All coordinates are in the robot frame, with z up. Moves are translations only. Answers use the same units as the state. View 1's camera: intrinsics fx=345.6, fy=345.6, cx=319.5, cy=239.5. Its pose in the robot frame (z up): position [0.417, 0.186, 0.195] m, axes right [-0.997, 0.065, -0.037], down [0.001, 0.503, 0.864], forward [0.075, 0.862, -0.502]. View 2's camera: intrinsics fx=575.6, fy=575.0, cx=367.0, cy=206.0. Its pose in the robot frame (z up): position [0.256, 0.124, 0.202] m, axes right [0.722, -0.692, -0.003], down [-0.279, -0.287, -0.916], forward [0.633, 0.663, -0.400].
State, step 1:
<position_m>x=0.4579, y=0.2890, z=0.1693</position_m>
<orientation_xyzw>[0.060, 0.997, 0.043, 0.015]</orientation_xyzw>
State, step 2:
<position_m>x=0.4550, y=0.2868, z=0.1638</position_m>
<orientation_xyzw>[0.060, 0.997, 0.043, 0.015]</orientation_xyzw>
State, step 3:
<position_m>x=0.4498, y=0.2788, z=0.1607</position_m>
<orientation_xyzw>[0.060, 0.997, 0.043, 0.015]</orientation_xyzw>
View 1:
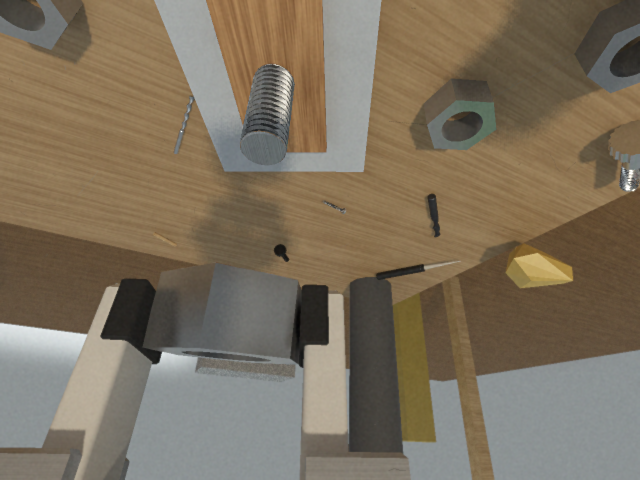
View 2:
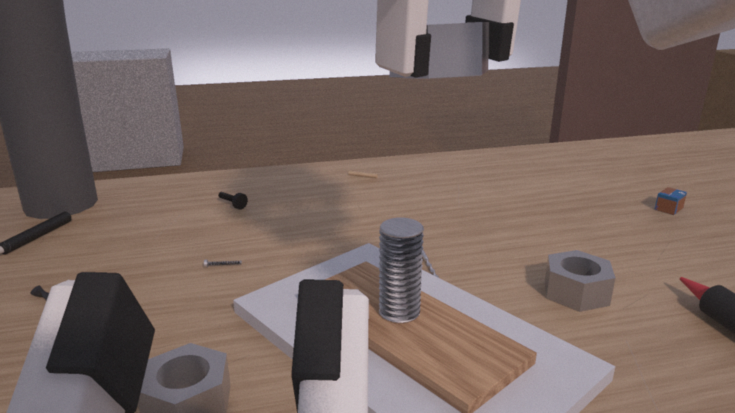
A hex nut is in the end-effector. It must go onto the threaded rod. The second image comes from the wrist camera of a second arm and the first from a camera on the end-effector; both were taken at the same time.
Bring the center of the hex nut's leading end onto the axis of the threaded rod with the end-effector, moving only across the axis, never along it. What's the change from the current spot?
x=0.0089, y=0.0283, z=0.0000
